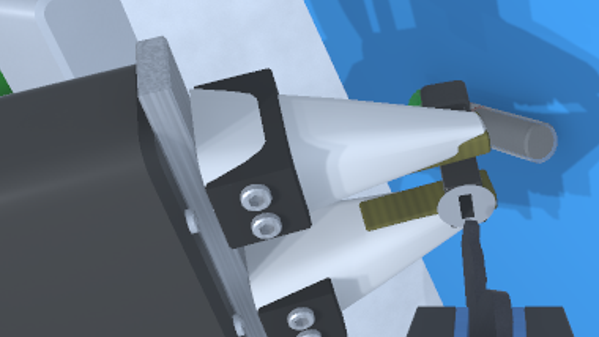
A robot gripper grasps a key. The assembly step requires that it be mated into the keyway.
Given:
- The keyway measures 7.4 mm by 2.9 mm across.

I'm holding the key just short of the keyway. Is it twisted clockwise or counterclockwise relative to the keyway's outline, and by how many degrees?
Clockwise, 22 degrees.
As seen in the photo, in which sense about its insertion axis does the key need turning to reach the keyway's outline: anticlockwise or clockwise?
anticlockwise
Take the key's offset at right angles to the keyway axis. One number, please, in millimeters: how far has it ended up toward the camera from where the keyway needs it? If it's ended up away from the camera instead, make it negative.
+1 mm
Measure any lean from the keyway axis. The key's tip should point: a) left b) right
a
